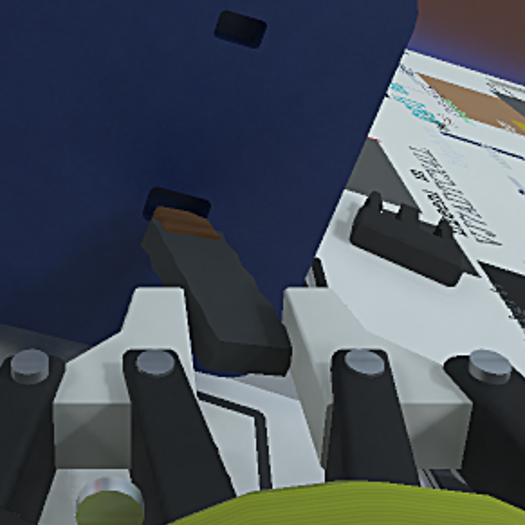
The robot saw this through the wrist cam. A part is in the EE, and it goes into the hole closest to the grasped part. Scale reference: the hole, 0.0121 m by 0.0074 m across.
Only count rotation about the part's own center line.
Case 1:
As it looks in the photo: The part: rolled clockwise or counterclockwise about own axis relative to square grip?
Clockwise
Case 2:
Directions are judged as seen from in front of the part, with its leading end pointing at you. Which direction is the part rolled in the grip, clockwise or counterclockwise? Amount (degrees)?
Counterclockwise, 21°
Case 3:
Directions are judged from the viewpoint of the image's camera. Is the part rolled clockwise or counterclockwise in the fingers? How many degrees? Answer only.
Clockwise, 21°
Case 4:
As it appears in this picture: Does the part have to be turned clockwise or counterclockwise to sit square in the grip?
Counterclockwise
